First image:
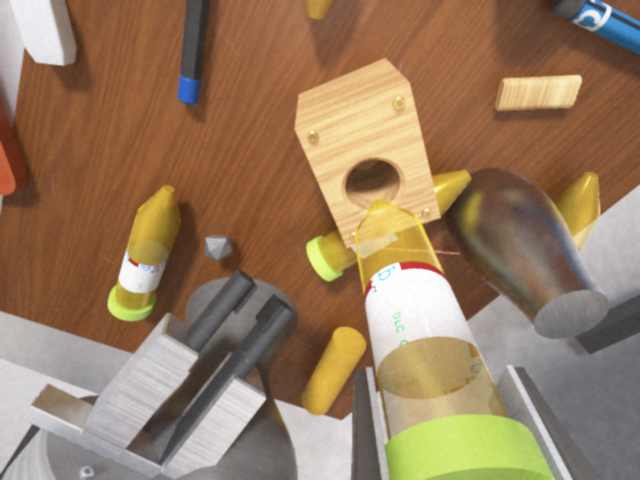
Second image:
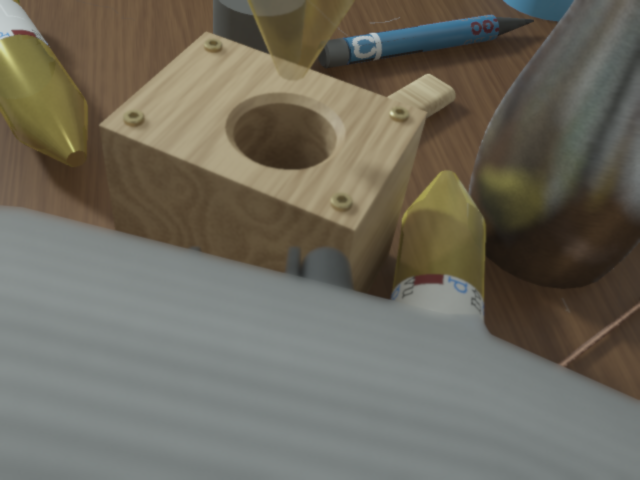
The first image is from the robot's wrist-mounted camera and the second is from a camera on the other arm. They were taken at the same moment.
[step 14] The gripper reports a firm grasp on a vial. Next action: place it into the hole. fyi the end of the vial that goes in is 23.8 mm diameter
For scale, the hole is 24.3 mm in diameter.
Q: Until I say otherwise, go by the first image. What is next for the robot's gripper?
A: It's lined up and straight, so push it straight in.
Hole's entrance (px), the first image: [373, 187]
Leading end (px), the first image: [379, 205]
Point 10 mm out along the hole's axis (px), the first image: [376, 198]
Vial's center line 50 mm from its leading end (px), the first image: [405, 293]
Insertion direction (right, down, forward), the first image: [-0.02, -0.58, 0.81]
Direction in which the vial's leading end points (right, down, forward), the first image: [-0.02, -0.58, 0.81]
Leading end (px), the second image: [291, 72]
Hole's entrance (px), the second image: [285, 129]
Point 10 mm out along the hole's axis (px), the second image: [289, 93]
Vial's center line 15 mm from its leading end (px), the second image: [297, 9]
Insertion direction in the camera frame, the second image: [-0.11, 0.67, 0.74]
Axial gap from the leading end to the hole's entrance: 0.0156 m
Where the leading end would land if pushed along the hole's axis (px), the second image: [286, 128]
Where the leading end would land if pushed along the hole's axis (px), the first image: [373, 187]
